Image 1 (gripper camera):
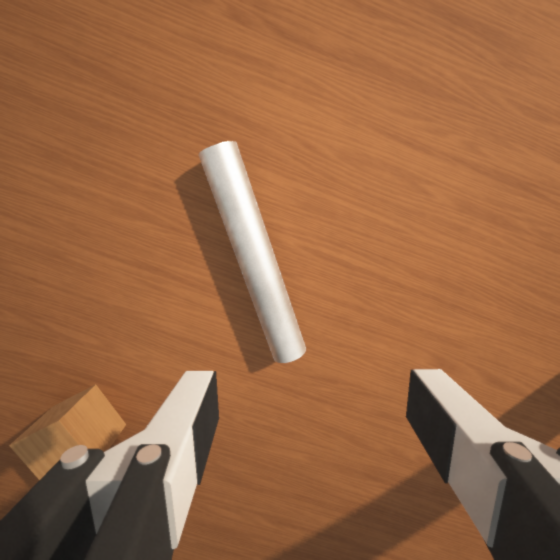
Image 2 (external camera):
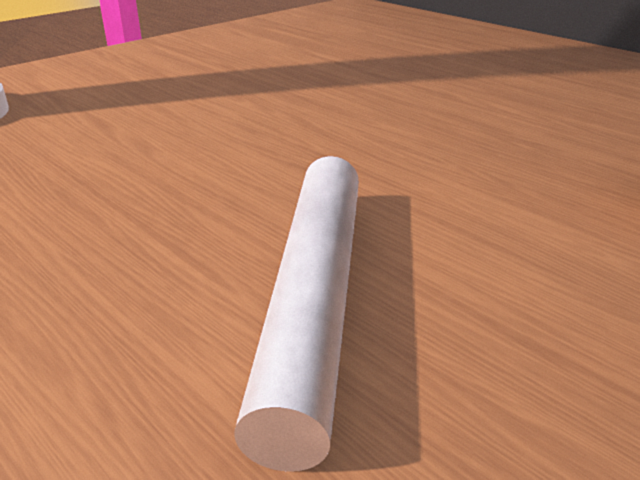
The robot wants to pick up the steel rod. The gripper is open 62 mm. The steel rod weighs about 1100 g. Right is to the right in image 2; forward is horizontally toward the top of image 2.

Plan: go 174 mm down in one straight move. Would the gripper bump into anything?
Yes
